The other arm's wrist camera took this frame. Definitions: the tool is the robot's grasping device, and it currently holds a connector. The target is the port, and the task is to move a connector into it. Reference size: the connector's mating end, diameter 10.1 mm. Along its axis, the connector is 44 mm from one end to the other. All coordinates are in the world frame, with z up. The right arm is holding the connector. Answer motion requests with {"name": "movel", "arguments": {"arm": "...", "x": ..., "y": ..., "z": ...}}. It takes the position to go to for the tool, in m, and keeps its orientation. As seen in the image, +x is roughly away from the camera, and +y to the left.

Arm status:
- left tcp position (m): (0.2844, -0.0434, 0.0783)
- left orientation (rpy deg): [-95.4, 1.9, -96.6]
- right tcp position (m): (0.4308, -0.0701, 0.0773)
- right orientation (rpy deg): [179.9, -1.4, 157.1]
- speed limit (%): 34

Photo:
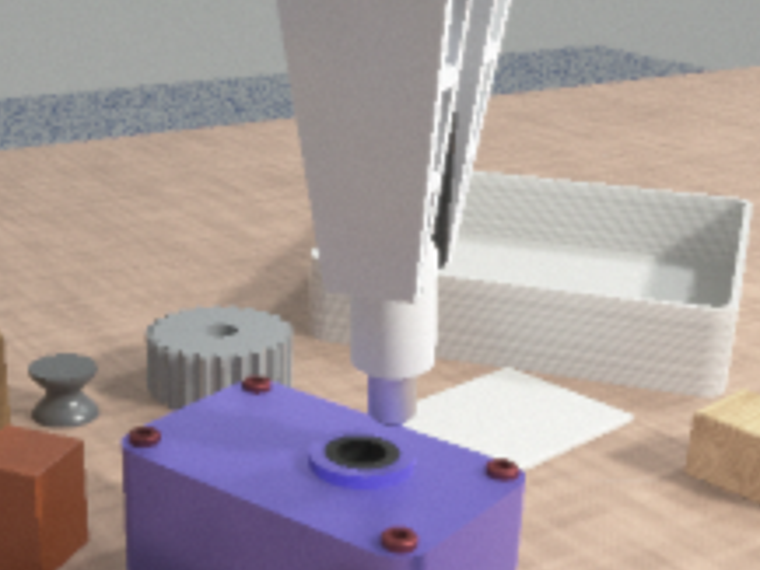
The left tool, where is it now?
(0.2844, -0.0434, 0.0783)
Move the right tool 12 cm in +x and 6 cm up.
{"name": "movel", "arguments": {"arm": "right", "x": 0.5508, "y": -0.0701, "z": 0.1373}}
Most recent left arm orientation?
[-95.4, 1.9, -96.6]
